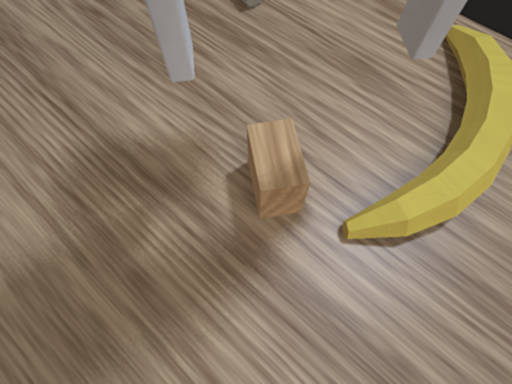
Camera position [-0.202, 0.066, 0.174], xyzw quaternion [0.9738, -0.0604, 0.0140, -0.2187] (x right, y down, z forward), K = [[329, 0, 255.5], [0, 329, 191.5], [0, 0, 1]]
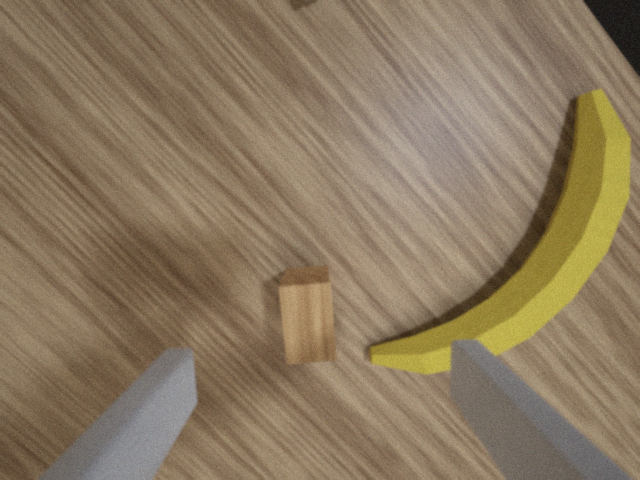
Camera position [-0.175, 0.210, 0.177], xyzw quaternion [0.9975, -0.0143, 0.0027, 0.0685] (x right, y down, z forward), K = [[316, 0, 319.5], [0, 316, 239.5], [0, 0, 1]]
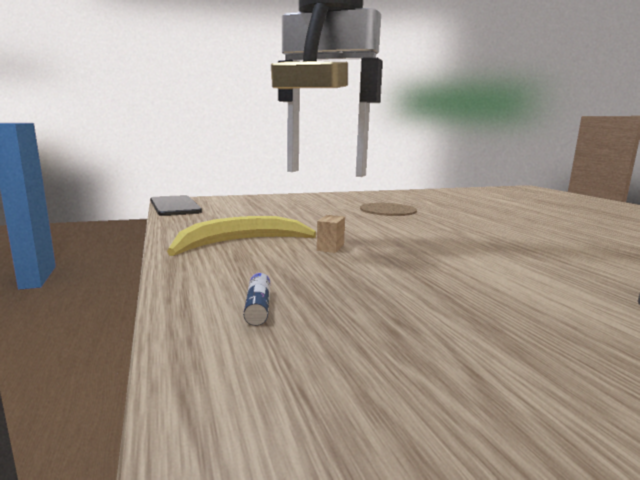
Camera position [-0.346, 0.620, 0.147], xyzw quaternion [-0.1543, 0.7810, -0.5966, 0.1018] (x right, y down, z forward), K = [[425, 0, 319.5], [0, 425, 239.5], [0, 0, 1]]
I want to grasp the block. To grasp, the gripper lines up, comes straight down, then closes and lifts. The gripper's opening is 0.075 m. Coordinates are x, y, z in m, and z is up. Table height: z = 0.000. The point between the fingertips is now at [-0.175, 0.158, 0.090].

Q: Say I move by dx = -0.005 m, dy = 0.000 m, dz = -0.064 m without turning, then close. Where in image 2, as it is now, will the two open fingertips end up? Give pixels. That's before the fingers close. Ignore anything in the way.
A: [235, 304] and [386, 299]

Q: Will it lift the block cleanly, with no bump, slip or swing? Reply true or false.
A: true

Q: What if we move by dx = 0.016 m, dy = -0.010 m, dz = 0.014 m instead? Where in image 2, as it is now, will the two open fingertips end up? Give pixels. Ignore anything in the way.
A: [241, 441] and [536, 432]

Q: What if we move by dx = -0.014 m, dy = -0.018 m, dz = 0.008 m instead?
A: [137, 455] and [409, 446]
